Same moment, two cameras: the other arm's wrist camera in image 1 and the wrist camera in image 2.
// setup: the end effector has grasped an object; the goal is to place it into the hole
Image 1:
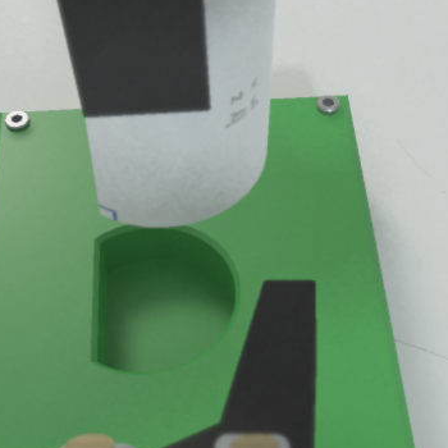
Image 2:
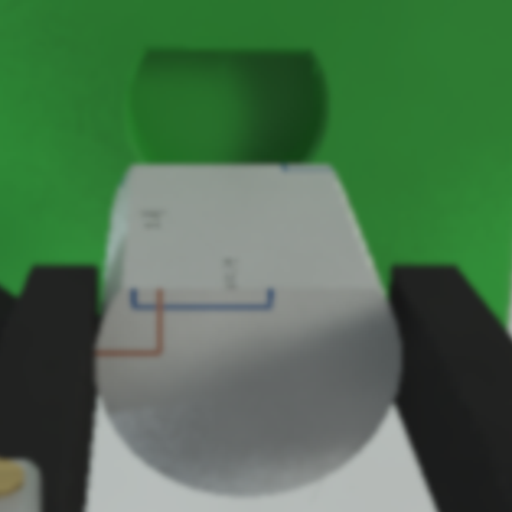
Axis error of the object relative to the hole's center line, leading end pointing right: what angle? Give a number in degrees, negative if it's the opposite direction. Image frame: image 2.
0
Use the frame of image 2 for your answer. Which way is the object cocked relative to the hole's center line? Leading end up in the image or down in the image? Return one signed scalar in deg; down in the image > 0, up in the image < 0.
-2
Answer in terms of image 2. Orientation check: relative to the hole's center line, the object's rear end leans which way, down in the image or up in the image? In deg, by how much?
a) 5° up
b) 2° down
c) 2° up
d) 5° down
b
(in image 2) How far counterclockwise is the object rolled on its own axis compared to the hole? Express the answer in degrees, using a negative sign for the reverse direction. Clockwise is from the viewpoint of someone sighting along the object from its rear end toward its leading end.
0
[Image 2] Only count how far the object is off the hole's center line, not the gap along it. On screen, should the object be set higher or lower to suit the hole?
higher
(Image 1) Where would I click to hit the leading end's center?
(162, 144)
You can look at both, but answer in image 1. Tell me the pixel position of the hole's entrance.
(148, 293)
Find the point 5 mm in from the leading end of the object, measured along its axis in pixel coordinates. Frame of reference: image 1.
(160, 122)
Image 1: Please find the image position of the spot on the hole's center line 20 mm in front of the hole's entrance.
(138, 231)
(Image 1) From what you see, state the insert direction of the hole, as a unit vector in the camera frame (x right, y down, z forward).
[-0.05, 0.61, 0.79]
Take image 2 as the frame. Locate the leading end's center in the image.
(229, 229)
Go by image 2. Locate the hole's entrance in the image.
(225, 109)
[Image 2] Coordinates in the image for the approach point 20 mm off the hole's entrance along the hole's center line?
(232, 140)
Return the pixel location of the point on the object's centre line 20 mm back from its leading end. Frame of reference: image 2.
(237, 289)
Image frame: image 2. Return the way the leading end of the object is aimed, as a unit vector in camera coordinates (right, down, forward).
[0.00, -0.34, 0.94]
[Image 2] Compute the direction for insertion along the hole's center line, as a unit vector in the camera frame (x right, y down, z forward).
[0.00, -0.30, 0.95]
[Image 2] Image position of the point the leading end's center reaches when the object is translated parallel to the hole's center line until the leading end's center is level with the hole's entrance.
(215, 144)
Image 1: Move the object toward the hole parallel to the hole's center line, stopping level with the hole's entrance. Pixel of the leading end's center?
(182, 298)
